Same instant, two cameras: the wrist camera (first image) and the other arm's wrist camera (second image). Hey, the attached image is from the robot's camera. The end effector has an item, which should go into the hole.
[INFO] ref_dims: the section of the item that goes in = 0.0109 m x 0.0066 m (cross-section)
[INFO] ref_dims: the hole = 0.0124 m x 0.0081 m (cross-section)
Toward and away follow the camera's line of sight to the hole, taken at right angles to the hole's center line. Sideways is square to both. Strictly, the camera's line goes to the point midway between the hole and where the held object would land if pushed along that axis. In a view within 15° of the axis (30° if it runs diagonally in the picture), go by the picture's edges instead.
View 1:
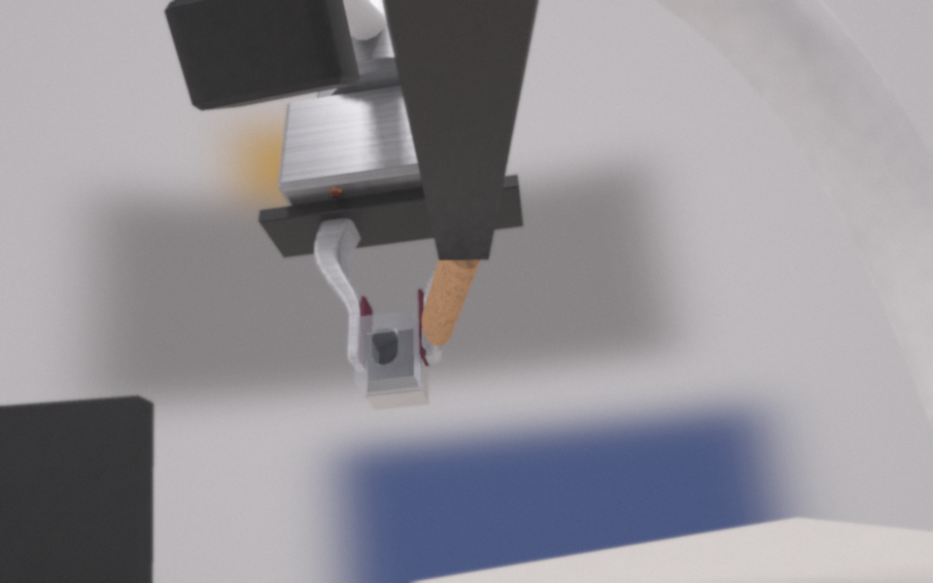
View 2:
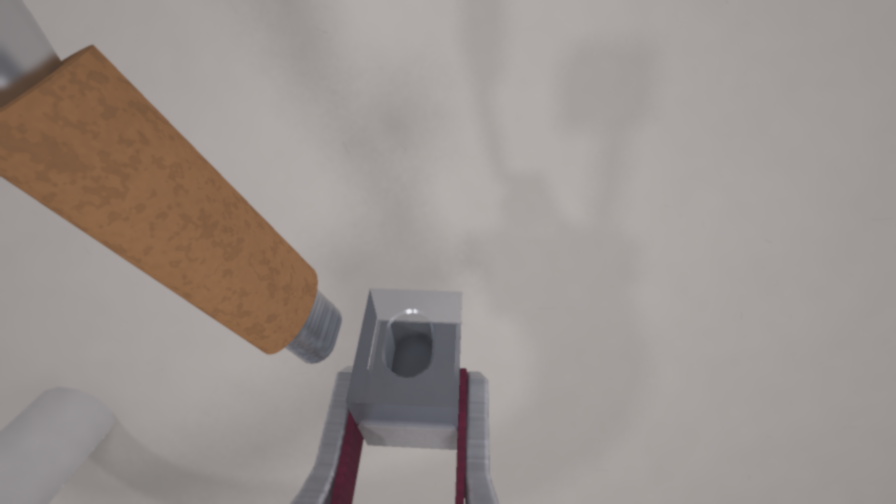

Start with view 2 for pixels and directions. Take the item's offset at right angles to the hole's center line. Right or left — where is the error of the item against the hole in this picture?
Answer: Left
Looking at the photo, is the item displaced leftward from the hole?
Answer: Yes
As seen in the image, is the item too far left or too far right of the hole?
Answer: Too far left
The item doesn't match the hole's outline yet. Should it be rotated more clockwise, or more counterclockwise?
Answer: It should be rotated more counterclockwise.
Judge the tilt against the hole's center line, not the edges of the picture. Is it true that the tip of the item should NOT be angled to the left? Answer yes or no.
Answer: no
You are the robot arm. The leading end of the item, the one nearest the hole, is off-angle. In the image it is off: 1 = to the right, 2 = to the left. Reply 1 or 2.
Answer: 1
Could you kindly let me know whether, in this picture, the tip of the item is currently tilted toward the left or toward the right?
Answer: The tip is tilted toward the right.
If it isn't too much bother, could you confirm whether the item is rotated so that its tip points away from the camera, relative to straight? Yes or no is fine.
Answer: No
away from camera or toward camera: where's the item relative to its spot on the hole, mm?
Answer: away from camera, 6.1 mm
